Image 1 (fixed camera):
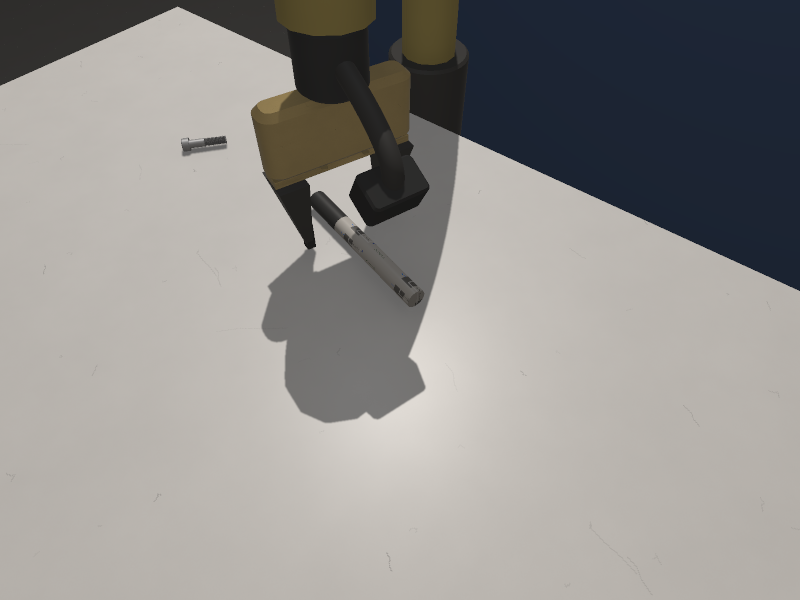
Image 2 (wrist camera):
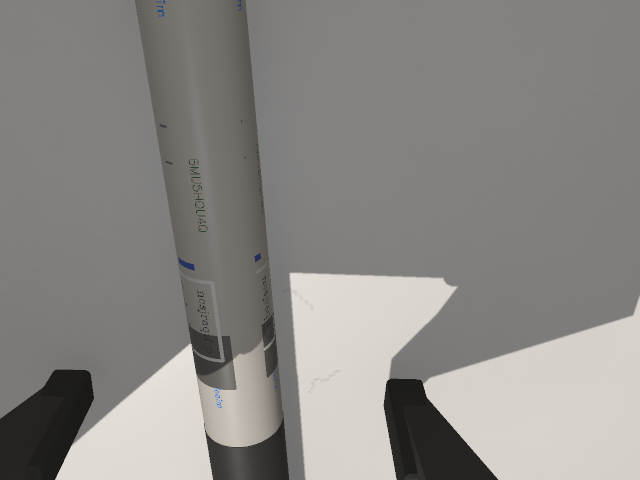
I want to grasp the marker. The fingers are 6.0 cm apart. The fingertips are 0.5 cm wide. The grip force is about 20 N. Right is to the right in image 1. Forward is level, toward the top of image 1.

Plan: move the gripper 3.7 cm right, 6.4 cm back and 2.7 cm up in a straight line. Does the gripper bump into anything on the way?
No.
